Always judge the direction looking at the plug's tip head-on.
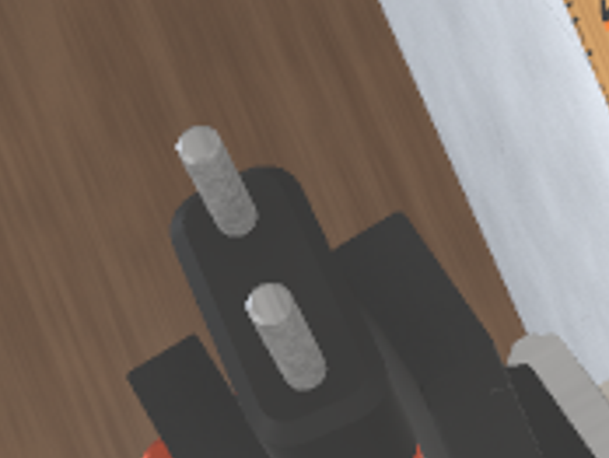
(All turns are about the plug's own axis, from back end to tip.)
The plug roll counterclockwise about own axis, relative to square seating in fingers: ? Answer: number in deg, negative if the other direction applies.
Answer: -7
